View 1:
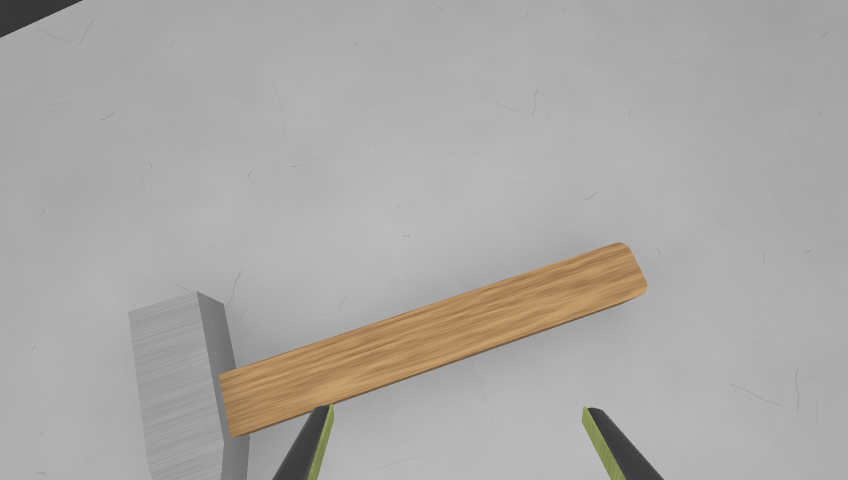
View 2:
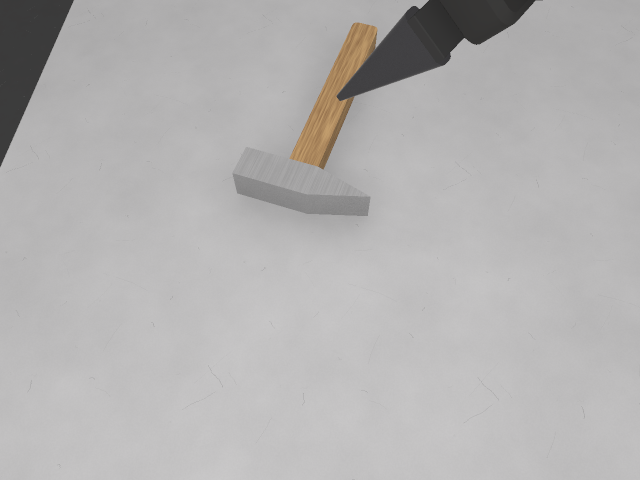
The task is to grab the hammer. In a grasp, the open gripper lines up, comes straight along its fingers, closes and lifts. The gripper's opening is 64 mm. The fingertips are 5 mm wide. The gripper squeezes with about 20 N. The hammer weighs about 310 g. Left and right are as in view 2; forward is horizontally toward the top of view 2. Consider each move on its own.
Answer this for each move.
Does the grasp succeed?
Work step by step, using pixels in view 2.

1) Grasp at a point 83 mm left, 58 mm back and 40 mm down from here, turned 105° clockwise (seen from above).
Open fingertips: (221, 145) and (273, 208)
Their height above the table: 9 mm
Way in: clear.
The fingers overlap it by 16 mm from their tips.
They meet a corner or a slope.
That's too steep for friction to hold.
Answer: No.

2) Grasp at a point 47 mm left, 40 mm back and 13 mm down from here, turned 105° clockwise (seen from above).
Open fingertips: (270, 97) and (328, 158)
Their height above the table: 37 mm
Way in: clear.
Between the pads: nothing. They close 22 mm to the side of it.
Answer: No.

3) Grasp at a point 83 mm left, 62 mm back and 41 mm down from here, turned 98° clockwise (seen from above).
Open fingertips: (215, 154) and (277, 210)
Their height above the table: 9 mm
Way in: clear.
The fingers overlap it by 15 mm from their tips.
They only catch its edge, so the first finger pushes it aside.
Answer: No.

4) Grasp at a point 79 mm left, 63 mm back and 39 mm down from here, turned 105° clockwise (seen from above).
Open fingertips: (226, 149) and (279, 212)
Their height above the table: 11 mm
Way in: clear.
The fingers overlap it by 15 mm from their tips.
They meet a corner or a slope.
That's too steep for friction to hold.
Answer: No.

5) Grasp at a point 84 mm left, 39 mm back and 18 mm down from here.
Open fingertips: (207, 162) and (273, 103)
Their height above the table: 31 mm
Way in: clear.
Between the pads: nothing. They close 13 mm to the side of it.
Answer: No.
